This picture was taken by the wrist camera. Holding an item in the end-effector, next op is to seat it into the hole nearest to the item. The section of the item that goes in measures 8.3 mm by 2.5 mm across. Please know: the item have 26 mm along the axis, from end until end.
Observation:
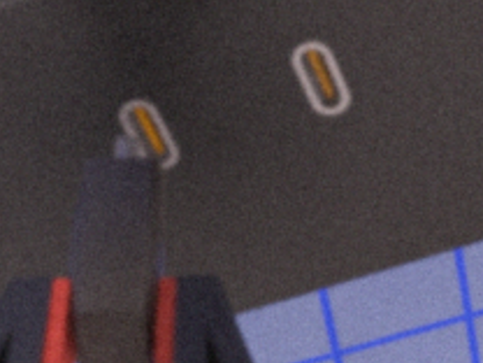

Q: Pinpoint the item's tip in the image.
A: (128,164)

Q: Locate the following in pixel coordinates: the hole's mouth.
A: (149,135)

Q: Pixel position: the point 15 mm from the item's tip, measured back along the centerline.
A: (119,264)

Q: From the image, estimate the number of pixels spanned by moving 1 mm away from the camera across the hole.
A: 7.0

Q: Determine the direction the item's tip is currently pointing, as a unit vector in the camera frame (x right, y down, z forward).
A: [-0.02, -0.53, 0.85]

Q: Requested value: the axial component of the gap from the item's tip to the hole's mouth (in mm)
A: 10.9

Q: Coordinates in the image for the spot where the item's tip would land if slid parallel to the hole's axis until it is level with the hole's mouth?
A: (133,101)

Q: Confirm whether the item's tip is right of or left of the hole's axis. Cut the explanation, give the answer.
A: Left

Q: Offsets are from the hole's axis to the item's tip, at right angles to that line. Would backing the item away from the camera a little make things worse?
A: No

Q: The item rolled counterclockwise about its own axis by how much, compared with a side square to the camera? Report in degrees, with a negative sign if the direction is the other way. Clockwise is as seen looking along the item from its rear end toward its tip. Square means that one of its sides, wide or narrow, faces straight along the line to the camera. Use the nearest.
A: +6

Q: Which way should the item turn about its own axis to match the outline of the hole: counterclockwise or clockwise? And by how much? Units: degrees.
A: 22° counterclockwise

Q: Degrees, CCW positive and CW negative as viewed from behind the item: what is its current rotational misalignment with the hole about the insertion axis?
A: -22°
